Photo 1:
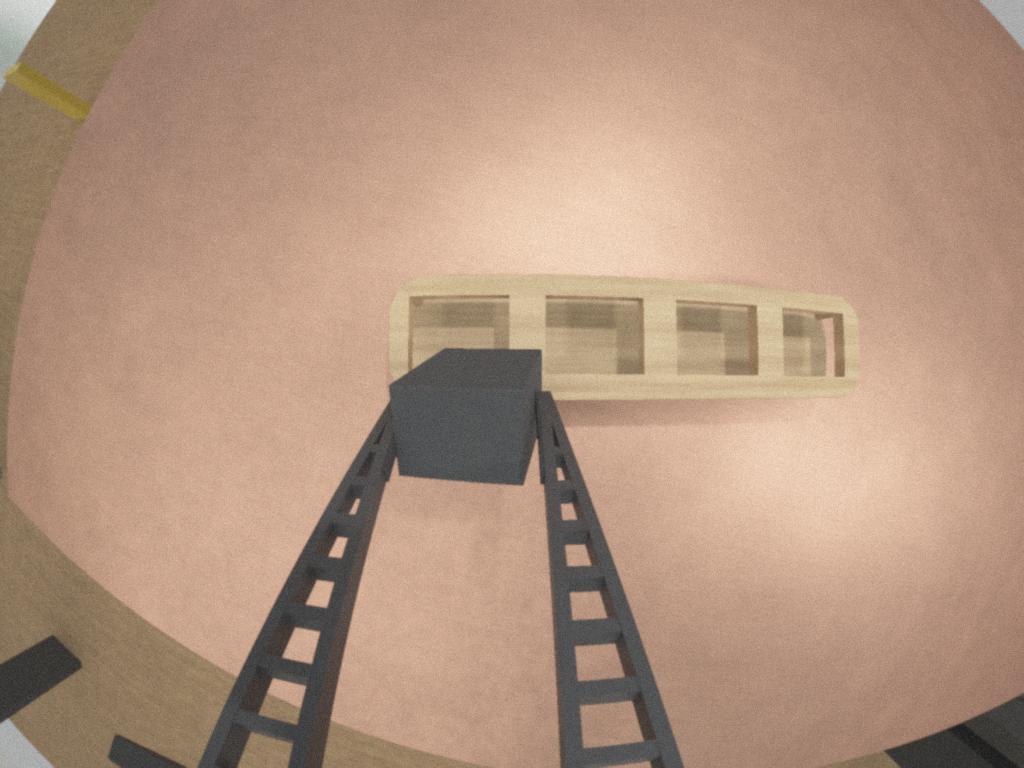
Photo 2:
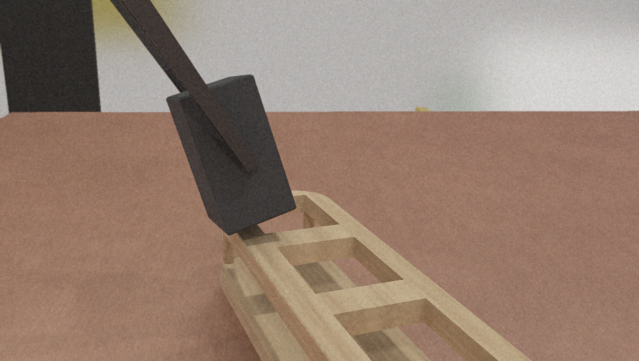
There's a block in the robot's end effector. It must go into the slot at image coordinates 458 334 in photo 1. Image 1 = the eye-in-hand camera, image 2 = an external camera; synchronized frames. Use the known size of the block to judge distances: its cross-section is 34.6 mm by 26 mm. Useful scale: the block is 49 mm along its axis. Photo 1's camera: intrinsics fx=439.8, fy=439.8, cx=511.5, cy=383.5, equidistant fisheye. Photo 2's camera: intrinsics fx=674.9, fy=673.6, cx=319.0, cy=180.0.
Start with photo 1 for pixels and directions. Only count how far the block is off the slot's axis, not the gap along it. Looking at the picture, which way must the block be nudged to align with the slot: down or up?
Up
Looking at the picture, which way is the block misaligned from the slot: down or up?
Down
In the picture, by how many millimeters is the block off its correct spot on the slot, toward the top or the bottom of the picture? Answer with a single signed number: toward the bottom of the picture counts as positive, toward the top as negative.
+18.5 mm
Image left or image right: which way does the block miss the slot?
Image right
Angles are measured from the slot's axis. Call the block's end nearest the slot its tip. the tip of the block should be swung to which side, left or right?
left
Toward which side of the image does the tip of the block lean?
Right
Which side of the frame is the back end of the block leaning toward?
Left
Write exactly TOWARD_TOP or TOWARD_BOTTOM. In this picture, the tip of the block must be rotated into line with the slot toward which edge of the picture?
TOWARD_BOTTOM
